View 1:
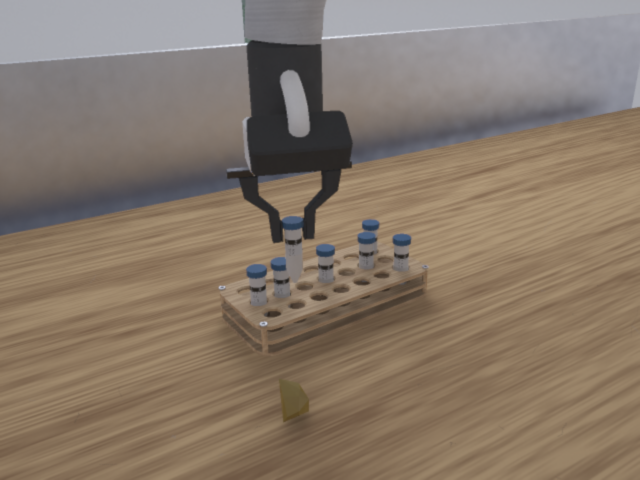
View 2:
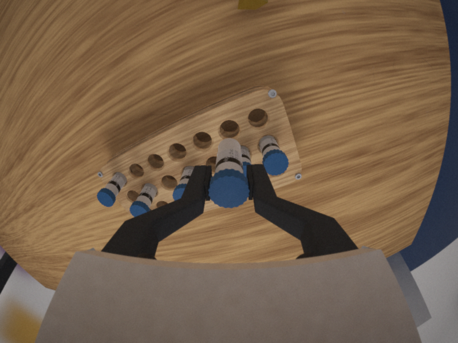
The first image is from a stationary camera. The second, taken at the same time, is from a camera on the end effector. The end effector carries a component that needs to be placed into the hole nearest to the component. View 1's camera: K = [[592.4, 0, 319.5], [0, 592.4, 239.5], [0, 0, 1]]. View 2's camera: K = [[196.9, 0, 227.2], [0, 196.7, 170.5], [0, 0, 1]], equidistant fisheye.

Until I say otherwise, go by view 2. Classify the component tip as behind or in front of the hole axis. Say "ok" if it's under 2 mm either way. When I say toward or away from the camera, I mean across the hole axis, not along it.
ok
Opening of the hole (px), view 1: (296, 303)
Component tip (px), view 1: (295, 282)
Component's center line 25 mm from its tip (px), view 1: (294, 255)
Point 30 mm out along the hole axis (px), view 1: (294, 273)
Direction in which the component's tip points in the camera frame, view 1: [0.03, 0.92, 0.40]
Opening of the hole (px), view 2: (229, 130)
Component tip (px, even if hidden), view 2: (229, 140)
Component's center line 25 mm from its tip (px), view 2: (229, 157)
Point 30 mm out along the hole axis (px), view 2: (229, 145)
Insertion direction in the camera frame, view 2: [0.01, -0.53, 0.85]
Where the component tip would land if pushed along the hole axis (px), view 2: (229, 130)
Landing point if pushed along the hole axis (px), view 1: (296, 303)
